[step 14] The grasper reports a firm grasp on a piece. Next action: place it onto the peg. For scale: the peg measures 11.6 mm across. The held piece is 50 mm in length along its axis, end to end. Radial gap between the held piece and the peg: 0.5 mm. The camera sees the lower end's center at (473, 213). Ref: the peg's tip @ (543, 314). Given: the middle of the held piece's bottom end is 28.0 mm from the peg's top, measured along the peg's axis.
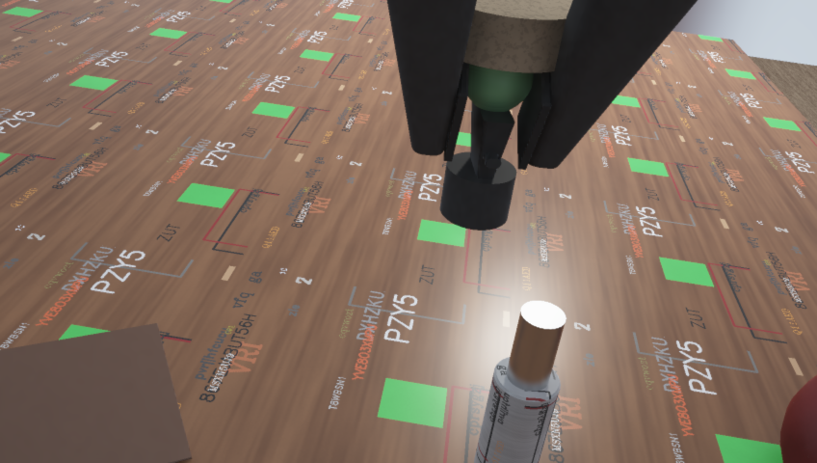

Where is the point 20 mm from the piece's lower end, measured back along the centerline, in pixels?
(487, 134)
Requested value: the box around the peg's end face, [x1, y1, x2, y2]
[520, 300, 565, 328]
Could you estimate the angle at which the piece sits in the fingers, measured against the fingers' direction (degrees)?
29
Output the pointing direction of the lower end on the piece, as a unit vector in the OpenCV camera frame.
[-0.11, 0.85, 0.52]
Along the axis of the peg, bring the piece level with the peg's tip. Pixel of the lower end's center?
(456, 308)
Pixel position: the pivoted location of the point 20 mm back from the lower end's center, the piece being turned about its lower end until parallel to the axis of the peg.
(487, 134)
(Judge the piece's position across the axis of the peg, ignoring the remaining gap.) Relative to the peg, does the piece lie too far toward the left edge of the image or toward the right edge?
It lies too far toward the left edge.
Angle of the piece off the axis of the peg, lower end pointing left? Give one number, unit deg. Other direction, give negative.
0
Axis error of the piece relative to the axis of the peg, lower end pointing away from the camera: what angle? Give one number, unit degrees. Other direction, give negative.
0
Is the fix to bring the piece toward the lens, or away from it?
Away from the lens, 6.0 mm.
